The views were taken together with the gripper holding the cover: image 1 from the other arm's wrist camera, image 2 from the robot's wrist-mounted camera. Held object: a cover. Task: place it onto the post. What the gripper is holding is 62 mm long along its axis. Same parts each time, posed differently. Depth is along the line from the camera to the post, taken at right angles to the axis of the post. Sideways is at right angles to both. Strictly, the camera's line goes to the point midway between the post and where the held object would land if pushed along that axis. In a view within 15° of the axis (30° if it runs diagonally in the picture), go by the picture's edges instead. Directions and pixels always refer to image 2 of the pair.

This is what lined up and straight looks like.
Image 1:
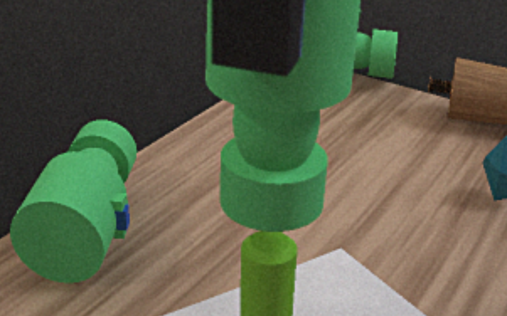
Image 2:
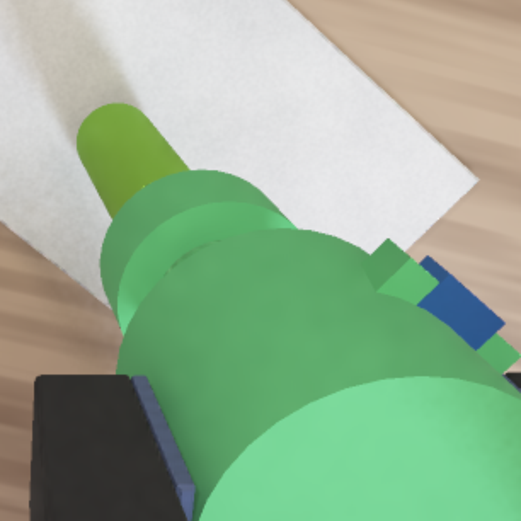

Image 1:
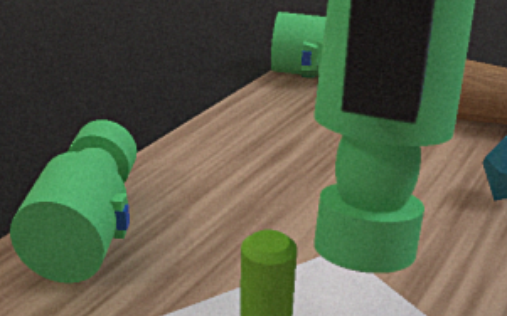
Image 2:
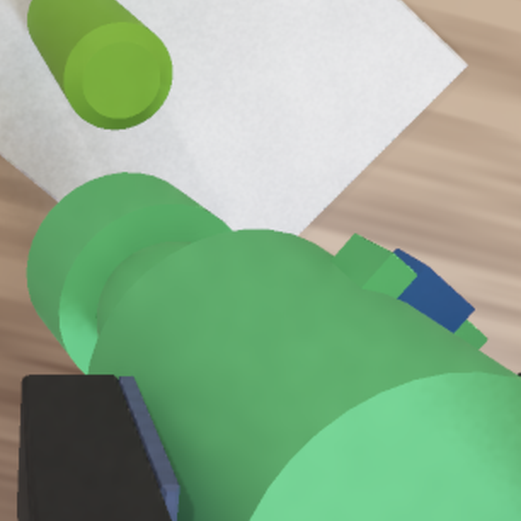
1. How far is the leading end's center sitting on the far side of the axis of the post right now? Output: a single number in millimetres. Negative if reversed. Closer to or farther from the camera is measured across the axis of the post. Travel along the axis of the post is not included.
19.4
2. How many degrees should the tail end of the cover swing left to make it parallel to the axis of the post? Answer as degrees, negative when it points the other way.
10
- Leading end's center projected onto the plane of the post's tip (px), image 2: [112, 254]
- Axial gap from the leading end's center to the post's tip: 2.5 mm

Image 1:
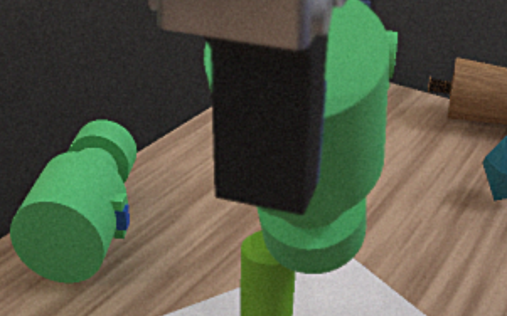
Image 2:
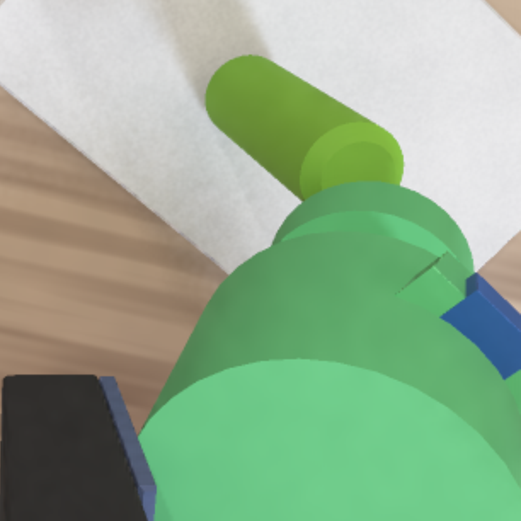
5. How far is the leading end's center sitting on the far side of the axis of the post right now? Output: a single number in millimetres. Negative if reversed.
6.5
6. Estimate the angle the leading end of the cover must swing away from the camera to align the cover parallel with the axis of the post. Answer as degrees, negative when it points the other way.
-22
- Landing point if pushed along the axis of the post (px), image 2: [348, 255]
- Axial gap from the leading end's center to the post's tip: 6.1 mm

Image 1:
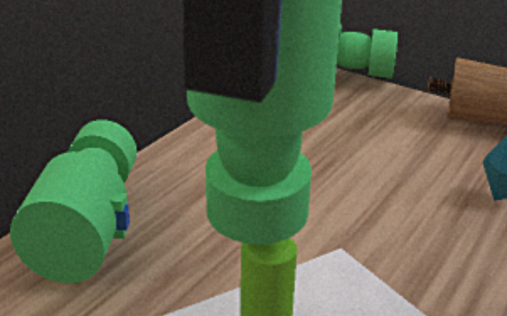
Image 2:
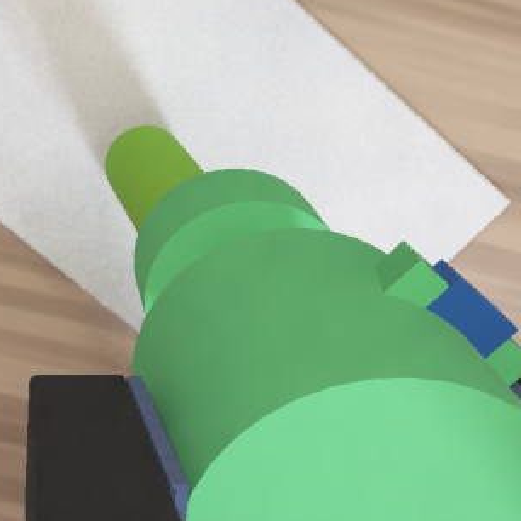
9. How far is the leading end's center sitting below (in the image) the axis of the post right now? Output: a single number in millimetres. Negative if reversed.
-3.3
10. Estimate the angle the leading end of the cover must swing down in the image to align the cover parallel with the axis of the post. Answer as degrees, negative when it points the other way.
0
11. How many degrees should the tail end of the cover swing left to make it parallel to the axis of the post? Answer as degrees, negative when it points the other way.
-5
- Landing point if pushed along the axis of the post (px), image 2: [212, 236]
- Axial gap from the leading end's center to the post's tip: 7.7 mm
